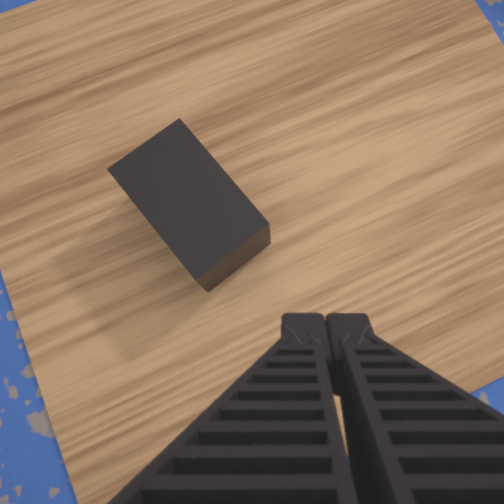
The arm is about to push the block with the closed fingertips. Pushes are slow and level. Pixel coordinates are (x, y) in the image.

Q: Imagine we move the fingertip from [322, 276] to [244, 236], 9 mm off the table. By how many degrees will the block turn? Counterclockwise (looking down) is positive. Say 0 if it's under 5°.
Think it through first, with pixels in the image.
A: In the image, it goes mostly left.
The center of mass is at [194, 208]. Projected to the push's height, it's at [197, 213].
The push's line passes through the center of mass.
Pushing left, through the center of mass, slides it with almost no turn.
Answer: 0
